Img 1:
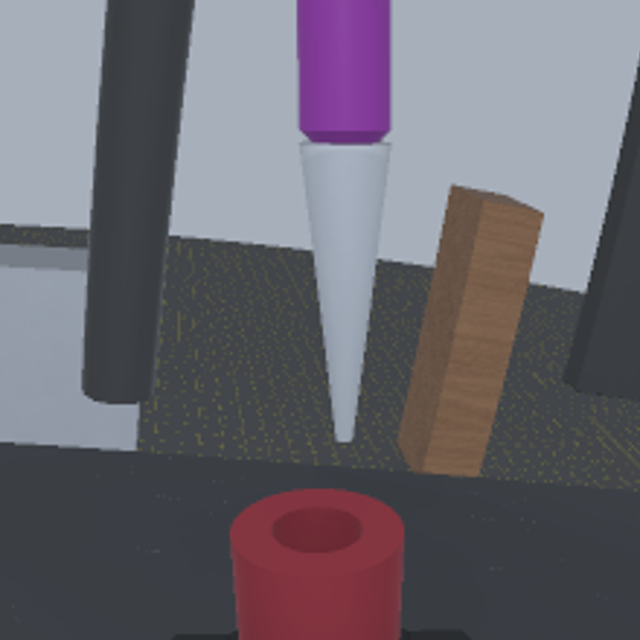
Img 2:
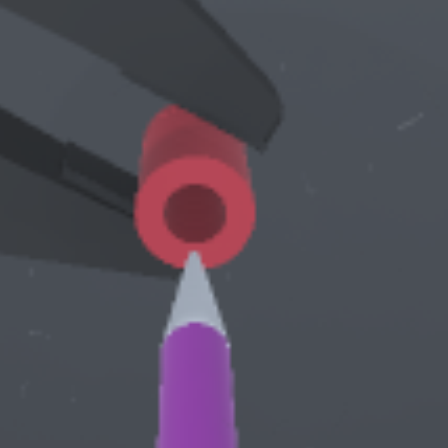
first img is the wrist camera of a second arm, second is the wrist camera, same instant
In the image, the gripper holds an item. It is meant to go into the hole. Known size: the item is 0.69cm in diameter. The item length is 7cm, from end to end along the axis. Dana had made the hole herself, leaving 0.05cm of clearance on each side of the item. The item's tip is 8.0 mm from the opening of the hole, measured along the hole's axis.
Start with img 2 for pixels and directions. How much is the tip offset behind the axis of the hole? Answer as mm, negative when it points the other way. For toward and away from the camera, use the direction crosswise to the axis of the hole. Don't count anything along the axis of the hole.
3
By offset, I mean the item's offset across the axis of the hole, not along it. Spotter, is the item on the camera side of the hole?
No
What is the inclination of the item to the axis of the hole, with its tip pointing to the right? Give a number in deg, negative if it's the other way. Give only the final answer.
-0.1
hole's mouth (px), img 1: (317, 528)
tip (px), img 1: (344, 438)
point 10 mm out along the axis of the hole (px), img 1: (315, 422)
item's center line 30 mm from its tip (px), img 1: (344, 67)
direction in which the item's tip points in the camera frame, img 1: [0.02, 0.89, 0.46]
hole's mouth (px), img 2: (195, 214)
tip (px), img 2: (193, 257)
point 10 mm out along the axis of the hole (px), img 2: (195, 242)
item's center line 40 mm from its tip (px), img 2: (196, 428)
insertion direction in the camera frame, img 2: [0.05, -0.37, 0.93]
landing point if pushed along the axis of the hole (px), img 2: (193, 234)
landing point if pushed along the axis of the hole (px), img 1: (344, 521)
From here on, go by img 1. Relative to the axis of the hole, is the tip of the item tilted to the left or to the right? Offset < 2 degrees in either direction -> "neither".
neither
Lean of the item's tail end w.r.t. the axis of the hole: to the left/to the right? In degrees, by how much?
right, 0.8 degrees
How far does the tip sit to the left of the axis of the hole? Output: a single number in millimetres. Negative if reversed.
-2
